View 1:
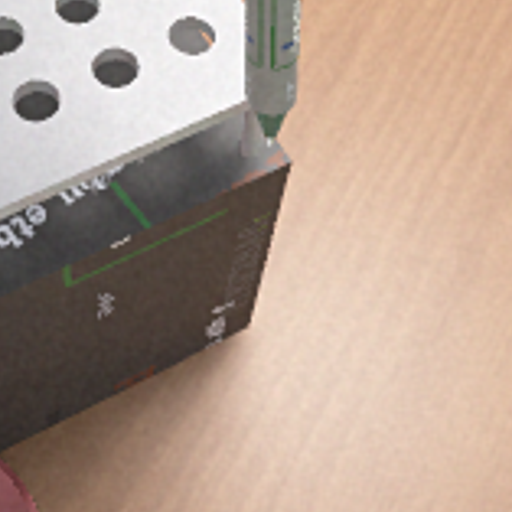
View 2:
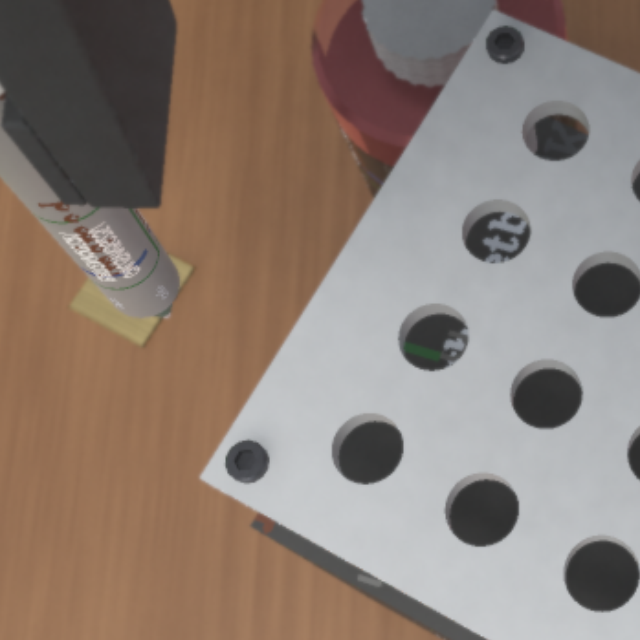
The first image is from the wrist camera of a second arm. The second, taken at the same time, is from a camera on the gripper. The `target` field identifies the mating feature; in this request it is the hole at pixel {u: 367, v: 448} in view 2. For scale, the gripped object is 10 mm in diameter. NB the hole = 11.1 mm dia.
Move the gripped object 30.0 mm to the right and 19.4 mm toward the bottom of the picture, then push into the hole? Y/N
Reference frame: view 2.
No. Tilt the gripped object's back end 8° to the left and 3° toward the top of the picture, pivoting on its lower end. Then make that move, and guide it straight in.
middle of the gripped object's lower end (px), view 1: x=270, y=144
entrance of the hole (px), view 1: x=191, y=35
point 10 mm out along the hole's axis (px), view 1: x=194, y=9
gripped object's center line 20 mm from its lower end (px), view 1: x=271, y=80
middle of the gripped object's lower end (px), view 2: x=167, y=314
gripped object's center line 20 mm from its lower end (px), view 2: x=136, y=274
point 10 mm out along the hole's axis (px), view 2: x=353, y=432
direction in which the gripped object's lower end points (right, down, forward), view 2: [-0.07, 0.28, 0.96]
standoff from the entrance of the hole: 8.0 mm
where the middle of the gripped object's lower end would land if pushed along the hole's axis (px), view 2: x=184, y=331
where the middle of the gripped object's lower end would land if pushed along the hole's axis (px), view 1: x=265, y=163
